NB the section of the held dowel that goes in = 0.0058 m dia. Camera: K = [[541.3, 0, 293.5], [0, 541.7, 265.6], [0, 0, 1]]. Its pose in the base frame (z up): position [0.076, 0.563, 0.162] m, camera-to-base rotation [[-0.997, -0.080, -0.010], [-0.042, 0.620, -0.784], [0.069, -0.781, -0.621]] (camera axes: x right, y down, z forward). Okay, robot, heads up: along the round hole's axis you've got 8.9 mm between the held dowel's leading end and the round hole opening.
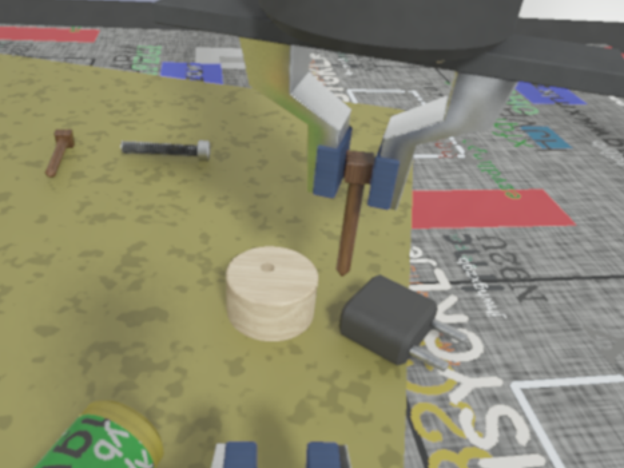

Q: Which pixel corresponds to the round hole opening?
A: (267, 267)
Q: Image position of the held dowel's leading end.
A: (341, 276)
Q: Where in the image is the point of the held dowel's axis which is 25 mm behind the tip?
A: (350, 222)
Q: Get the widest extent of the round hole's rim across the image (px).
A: 15
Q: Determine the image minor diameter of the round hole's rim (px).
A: 9
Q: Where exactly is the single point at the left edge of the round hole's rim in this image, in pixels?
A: (260, 266)
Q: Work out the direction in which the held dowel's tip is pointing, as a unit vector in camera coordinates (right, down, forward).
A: [-0.07, 0.78, 0.62]
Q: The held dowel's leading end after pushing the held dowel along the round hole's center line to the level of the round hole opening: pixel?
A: (339, 293)
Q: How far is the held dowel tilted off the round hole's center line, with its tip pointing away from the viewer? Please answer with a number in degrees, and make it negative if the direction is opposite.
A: 0
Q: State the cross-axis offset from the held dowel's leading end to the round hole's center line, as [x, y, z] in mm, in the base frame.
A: [29.7, -12.6, 0.0]
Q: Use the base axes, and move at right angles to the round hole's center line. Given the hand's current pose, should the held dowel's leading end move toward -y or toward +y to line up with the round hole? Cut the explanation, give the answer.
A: -y
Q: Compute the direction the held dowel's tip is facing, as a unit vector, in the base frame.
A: [0.00, 0.00, -1.00]
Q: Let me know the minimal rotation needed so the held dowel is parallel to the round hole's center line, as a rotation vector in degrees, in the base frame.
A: [0, 0, 0]
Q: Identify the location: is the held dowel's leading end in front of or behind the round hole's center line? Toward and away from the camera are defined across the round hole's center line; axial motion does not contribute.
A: In front
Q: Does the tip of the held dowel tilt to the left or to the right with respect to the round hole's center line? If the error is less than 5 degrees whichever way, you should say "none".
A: none
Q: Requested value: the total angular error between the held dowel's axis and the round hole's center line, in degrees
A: 0
